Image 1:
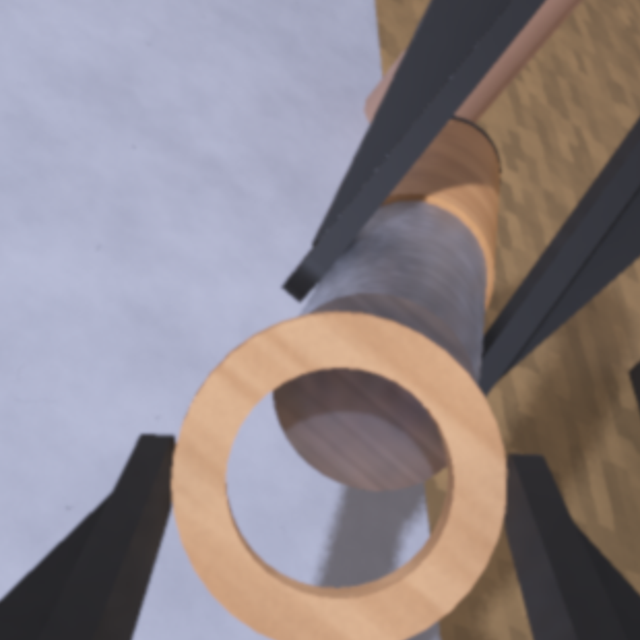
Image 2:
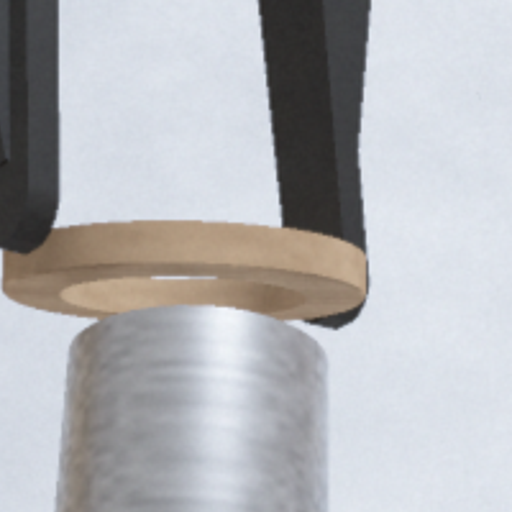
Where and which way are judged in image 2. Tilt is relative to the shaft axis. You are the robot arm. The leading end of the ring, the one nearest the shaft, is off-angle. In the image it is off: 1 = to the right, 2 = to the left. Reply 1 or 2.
1

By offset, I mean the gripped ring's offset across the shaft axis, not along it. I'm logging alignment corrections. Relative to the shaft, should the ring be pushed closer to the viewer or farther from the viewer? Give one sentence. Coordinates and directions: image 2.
It should be pushed closer to the viewer.

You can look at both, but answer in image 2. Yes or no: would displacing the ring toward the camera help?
Yes

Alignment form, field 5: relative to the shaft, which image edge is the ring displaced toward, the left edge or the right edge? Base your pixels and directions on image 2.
Left edge

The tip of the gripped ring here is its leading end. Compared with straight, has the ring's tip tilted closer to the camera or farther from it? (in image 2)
Farther from the camera.

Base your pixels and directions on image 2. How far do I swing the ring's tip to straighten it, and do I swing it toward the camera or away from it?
17.1°, toward the camera
